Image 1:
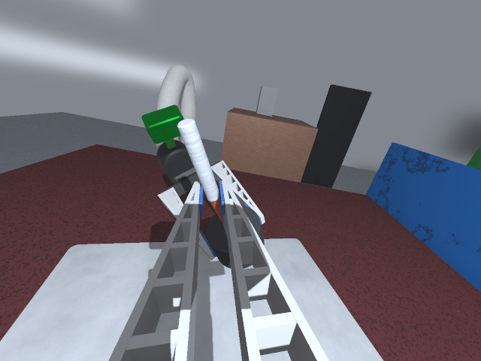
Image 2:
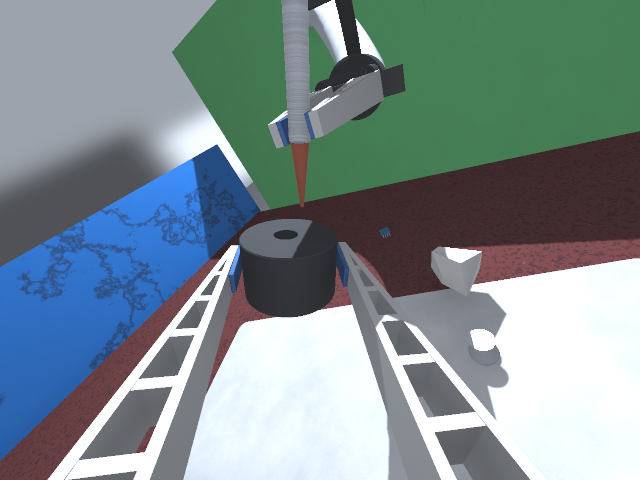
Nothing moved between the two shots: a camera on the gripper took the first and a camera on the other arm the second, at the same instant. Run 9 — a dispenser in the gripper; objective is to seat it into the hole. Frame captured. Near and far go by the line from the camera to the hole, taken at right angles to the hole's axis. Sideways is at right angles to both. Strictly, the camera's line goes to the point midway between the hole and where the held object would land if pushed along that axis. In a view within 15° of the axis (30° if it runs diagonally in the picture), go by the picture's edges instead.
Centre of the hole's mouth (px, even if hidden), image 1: (234, 225)
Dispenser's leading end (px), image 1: (223, 222)
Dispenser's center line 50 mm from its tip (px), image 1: (207, 179)
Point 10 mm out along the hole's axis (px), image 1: (232, 219)
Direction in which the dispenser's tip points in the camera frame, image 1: [0.17, 0.75, 0.64]
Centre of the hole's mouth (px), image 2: (285, 234)
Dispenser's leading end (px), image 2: (302, 206)
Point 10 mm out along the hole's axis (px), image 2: (285, 217)
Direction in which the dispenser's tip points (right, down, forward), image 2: [0.00, 0.91, 0.42]
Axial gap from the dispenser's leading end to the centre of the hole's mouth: 15 mm
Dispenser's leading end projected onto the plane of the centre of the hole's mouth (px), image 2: (302, 233)
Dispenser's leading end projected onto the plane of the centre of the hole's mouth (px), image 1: (227, 231)

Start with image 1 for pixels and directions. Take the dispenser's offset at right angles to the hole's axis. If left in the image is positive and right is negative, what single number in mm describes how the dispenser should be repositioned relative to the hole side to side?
-9 mm

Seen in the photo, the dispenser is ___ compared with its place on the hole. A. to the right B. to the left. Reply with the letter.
B
